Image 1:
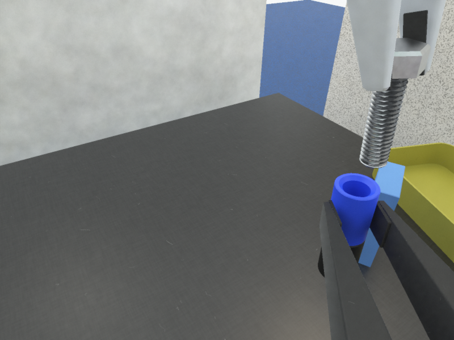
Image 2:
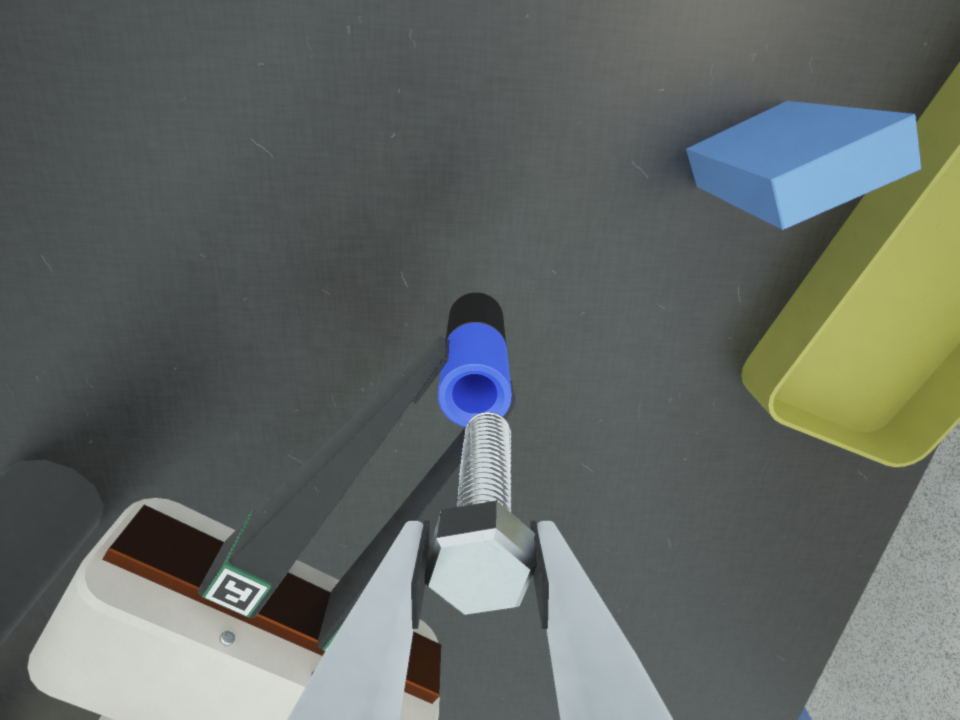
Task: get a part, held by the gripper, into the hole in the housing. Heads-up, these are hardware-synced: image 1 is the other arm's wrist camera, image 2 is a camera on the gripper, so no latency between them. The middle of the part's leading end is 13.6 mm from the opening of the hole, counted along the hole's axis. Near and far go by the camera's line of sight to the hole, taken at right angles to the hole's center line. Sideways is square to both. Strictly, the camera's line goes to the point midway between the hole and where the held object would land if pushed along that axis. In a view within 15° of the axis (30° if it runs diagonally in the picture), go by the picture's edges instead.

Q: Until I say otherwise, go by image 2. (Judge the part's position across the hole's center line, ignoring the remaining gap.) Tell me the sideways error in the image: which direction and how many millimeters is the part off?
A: Right, 3.6 mm
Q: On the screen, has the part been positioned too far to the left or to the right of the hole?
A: It has been positioned too far to the right.
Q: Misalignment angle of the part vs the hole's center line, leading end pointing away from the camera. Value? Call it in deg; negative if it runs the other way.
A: 1
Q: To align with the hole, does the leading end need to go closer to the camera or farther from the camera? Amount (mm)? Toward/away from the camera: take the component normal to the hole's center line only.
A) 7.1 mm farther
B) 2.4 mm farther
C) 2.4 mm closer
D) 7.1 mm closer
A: C
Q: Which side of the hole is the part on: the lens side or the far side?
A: the far side
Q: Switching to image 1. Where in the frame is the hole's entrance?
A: [357, 185]
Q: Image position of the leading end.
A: [372, 161]
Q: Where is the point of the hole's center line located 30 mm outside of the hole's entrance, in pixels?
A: [371, 129]
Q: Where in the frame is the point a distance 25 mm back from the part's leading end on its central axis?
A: [384, 110]
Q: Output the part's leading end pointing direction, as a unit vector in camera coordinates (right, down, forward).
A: [0.08, 0.80, 0.59]
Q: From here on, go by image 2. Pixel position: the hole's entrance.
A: [474, 397]
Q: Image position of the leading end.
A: [488, 430]
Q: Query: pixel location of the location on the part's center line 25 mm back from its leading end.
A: [484, 489]
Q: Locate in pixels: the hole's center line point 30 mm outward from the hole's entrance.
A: [473, 460]
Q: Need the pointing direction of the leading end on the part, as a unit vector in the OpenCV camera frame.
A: [0.05, -0.41, 0.91]
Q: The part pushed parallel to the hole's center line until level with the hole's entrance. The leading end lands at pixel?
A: [487, 404]
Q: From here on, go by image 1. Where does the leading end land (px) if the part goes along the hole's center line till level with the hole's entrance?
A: [366, 185]
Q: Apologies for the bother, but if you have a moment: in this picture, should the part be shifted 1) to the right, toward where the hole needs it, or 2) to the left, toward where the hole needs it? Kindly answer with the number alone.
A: 2
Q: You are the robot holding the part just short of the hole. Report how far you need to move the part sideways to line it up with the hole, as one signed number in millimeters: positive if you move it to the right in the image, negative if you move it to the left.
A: -3.7 mm
